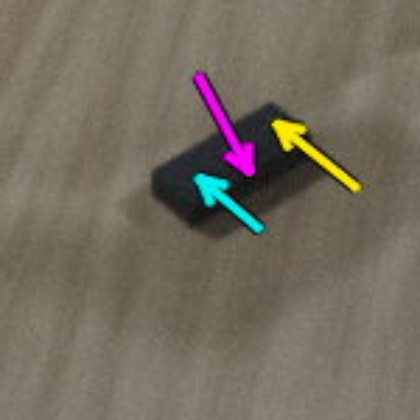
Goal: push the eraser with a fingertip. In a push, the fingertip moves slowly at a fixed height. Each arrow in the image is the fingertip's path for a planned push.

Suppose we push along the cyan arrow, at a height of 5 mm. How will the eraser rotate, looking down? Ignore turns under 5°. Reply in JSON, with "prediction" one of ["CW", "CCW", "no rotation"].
{"prediction": "CW"}
